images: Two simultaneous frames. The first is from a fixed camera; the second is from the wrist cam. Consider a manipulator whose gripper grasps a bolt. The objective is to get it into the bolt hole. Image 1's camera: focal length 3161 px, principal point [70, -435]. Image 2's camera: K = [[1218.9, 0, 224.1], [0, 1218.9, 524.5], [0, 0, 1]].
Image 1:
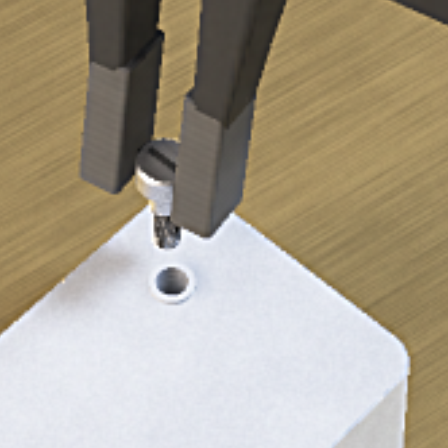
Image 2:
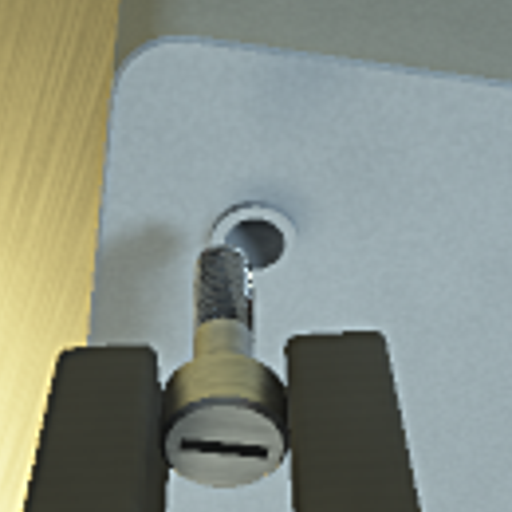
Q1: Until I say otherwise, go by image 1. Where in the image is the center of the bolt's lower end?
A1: [166, 238]
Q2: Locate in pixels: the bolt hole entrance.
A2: [172, 281]
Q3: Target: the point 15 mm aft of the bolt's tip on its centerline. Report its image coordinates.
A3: [164, 193]
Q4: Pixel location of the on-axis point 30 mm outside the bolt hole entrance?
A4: [170, 190]
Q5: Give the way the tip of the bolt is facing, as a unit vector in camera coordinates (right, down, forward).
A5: [0.04, 0.73, 0.68]
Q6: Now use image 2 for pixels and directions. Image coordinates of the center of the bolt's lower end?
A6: [223, 267]
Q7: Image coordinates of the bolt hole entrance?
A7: [254, 244]
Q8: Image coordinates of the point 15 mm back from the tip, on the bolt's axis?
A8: [223, 366]
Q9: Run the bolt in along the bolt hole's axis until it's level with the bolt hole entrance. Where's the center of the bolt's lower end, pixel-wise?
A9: [222, 220]
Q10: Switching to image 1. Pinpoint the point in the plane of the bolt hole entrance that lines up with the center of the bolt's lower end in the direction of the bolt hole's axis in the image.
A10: [166, 262]
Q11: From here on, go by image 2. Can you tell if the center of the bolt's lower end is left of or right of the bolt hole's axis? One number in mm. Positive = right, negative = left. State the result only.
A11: -3
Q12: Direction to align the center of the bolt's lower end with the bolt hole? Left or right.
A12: right
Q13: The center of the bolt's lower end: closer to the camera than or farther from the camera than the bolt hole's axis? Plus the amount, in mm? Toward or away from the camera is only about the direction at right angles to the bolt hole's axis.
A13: 3 mm closer
